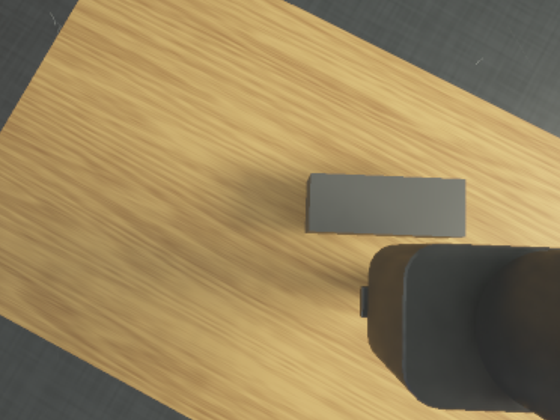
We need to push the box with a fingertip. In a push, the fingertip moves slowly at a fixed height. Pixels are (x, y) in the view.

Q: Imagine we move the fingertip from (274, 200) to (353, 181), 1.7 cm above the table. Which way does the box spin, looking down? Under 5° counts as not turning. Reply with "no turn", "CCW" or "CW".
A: CW
